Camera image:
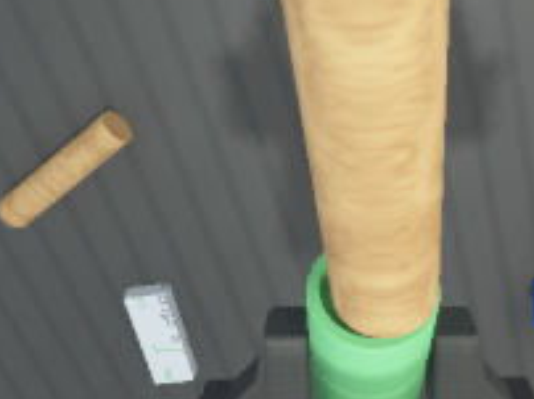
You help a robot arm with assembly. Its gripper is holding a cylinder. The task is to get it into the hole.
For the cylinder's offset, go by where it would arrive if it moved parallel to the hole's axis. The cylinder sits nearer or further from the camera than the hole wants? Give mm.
Nearer, 1.8 mm.
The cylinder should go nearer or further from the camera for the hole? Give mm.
Further, 1.8 mm.
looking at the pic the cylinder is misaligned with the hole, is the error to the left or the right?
to the right
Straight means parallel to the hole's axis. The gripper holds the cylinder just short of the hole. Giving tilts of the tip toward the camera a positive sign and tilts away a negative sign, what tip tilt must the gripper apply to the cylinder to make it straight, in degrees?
-2°
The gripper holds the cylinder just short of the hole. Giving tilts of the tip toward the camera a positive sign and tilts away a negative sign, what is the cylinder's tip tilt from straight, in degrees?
+2°
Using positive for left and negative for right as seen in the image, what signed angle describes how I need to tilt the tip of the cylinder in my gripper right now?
5°
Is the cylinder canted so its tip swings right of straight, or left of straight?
Right
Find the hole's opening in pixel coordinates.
(373, 287)
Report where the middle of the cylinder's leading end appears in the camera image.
(385, 289)
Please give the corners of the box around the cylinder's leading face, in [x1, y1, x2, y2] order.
[332, 245, 438, 337]
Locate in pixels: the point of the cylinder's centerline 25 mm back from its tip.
(380, 211)
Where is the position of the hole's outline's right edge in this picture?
(427, 292)
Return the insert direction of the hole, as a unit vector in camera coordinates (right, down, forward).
[-0.04, 0.66, 0.75]
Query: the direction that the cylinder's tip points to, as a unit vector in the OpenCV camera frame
[0.05, 0.68, 0.73]
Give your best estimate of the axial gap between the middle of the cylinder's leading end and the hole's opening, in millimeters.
3.0
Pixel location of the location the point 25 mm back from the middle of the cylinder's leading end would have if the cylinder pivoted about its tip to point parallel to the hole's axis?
(392, 215)
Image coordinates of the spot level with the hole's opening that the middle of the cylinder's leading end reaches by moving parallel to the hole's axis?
(384, 296)
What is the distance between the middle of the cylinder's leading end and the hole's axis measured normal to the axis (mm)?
3.0
